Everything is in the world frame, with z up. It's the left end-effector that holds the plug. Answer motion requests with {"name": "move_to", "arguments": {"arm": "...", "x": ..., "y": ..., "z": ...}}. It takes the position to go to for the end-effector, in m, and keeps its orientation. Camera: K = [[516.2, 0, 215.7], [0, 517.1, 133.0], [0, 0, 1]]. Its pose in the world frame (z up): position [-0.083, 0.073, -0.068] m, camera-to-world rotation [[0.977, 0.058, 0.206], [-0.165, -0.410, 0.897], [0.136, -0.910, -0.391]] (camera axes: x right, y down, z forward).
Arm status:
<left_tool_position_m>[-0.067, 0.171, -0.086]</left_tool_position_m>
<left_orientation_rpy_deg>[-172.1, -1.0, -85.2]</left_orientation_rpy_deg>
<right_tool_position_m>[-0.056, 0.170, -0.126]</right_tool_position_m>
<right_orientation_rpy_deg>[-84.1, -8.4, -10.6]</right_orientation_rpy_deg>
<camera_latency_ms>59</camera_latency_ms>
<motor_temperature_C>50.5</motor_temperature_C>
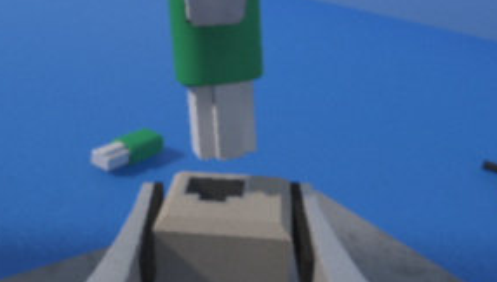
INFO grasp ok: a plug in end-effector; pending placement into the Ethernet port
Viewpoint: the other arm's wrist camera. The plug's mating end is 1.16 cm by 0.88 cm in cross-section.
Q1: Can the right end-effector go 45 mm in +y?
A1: {"name": "move_to", "arguments": {"arm": "right", "x": -0.056, "y": 0.215, "z": -0.126}}
